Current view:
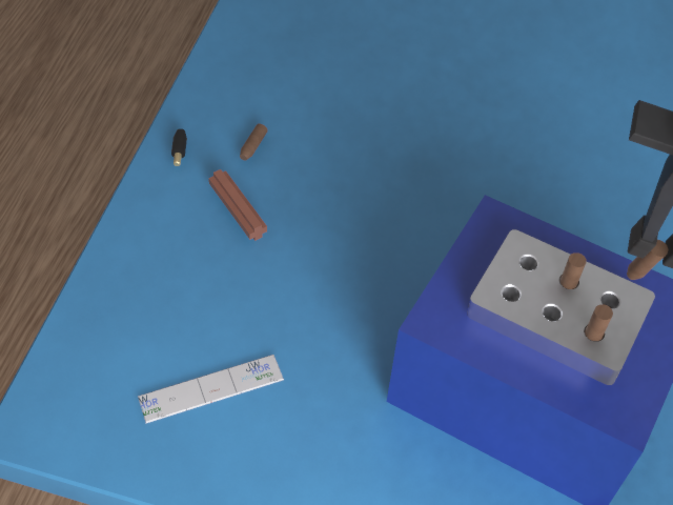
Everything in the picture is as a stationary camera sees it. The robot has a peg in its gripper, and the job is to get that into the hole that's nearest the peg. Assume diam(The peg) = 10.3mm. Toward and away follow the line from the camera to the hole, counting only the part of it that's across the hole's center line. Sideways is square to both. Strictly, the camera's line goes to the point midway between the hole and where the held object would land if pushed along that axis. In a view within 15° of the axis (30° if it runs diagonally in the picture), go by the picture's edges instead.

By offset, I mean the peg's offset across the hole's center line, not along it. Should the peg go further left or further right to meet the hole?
left

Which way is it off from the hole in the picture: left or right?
Right

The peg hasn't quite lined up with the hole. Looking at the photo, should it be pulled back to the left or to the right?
It should be pulled back to the left.

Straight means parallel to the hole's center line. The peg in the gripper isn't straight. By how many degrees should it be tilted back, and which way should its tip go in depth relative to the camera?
5°, tip toward the camera

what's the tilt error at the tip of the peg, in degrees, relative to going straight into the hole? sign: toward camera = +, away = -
-5°

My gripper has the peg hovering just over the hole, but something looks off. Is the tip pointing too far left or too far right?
Too far left.
